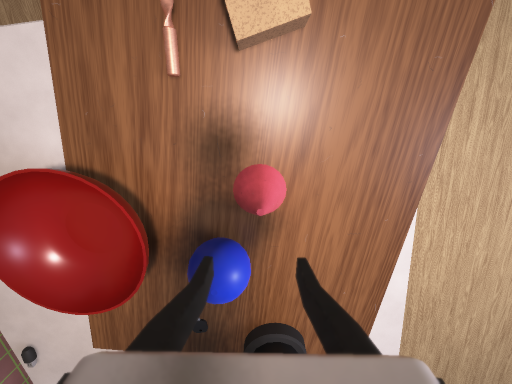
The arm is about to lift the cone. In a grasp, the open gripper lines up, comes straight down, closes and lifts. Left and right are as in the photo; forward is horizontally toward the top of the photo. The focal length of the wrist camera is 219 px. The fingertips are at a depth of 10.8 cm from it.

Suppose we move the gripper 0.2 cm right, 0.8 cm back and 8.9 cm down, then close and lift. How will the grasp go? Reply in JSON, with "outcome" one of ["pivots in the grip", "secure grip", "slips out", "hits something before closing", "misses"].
{"outcome": "secure grip"}

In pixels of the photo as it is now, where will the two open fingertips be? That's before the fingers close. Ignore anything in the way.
(234, 210) and (280, 211)

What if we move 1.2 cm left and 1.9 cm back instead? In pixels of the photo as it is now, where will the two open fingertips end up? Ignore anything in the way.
(193, 296) and (271, 297)

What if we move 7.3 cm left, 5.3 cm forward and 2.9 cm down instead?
(83, 150) and (158, 151)
